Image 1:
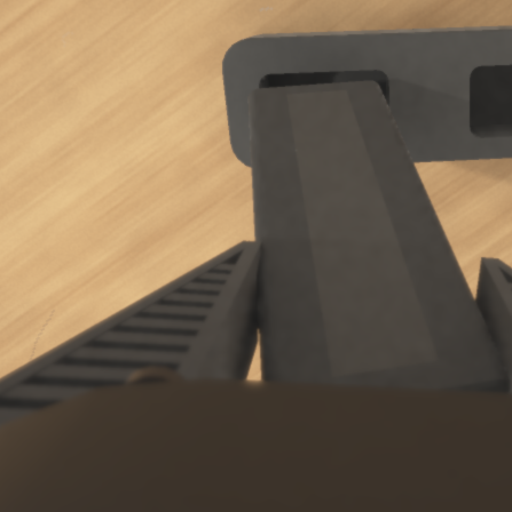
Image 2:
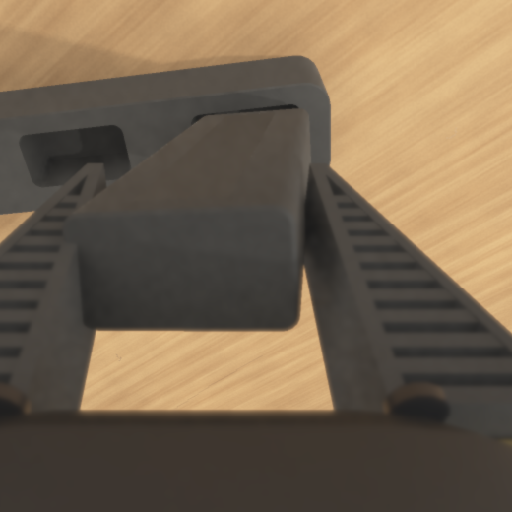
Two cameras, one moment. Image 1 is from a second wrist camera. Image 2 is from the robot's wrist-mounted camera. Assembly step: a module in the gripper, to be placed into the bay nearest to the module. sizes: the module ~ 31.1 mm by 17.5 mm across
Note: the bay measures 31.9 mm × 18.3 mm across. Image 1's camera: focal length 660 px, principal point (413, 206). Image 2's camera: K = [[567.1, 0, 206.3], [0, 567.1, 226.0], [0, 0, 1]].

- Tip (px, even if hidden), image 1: (316, 117)
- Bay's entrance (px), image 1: (326, 109)
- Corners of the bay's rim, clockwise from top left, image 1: (257, 74), (388, 69), (391, 142), (264, 148)
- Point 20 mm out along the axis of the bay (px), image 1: (322, 122)
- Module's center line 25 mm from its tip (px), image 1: (329, 169)
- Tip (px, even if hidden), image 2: (255, 142)
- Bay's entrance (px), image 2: (247, 138)
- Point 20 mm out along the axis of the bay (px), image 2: (250, 172)
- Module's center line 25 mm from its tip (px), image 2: (244, 161)
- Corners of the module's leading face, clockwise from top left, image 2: (201, 117), (307, 109), (309, 167), (206, 173)
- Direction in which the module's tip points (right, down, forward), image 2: [0.19, -0.32, 0.93]
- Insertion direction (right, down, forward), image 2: [0.02, -0.58, 0.82]
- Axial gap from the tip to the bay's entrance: 5 mm
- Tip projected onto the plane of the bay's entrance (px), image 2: (254, 134)
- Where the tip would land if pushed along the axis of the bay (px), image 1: (318, 113)

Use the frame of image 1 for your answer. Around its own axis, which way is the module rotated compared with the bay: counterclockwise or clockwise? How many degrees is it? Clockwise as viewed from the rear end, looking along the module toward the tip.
0 degrees

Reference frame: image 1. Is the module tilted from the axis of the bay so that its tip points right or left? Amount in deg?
Left, 8 degrees

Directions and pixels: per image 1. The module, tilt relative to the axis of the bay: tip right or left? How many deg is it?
Left, 8 degrees

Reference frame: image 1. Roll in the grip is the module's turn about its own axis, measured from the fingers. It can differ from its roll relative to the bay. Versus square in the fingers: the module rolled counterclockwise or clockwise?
Counterclockwise

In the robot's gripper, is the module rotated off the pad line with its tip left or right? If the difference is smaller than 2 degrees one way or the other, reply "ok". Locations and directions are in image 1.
Left

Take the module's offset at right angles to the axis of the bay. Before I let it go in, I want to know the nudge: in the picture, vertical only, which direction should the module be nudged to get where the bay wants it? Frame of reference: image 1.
Up

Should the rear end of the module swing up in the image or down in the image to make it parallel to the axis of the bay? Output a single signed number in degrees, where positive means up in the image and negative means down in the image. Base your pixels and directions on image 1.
17
